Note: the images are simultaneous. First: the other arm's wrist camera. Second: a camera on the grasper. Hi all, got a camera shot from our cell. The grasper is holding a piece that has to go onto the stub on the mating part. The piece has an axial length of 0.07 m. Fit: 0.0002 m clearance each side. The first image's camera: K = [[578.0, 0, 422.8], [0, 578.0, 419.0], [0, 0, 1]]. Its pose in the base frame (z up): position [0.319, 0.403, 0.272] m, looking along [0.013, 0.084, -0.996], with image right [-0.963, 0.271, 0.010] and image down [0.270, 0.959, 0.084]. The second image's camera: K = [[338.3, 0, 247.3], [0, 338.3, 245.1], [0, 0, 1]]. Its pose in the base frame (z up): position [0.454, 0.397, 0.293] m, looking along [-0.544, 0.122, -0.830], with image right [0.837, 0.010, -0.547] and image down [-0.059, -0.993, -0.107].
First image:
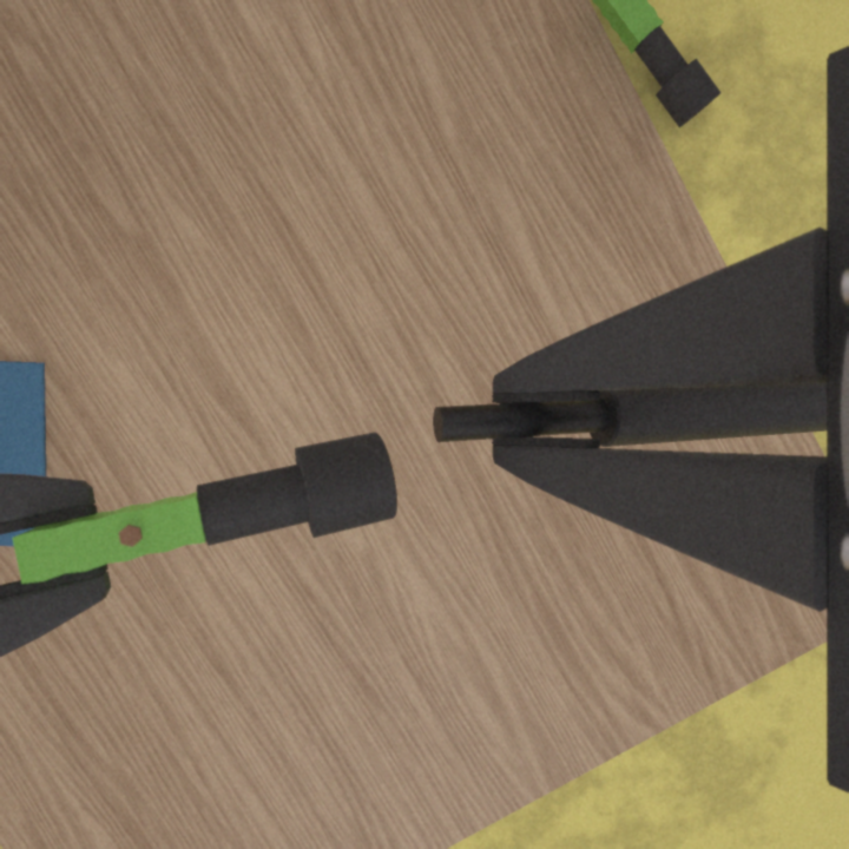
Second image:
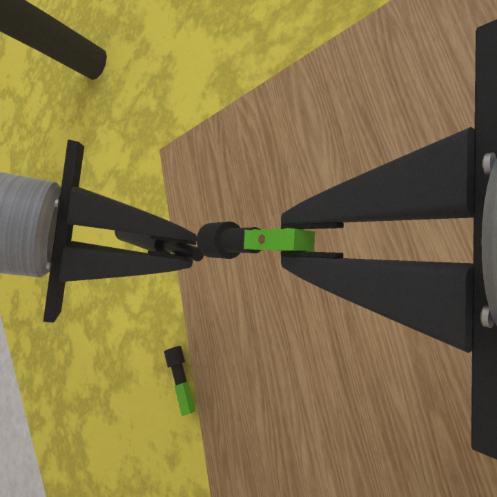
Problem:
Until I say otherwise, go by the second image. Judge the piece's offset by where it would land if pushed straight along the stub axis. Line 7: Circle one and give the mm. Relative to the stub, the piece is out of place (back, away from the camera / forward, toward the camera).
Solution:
Forward, toward the camera, 3.4 mm

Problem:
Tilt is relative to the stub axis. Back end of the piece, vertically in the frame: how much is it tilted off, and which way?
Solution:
7°, up

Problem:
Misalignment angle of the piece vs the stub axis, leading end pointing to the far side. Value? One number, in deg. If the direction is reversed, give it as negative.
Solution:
4

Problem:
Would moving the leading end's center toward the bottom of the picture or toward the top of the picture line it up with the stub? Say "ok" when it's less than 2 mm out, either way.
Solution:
down

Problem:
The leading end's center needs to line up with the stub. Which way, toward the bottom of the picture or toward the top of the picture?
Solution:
down
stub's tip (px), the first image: [437, 424]
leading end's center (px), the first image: [384, 474]
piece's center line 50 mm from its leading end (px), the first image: [142, 528]
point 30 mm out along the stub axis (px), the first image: [306, 432]
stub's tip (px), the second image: [198, 254]
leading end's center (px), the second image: [211, 240]
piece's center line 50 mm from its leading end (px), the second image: [271, 240]
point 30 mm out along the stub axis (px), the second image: [228, 264]
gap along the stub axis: 13.5 mm
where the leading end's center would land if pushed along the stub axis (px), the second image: [198, 237]
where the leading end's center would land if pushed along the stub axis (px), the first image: [442, 470]
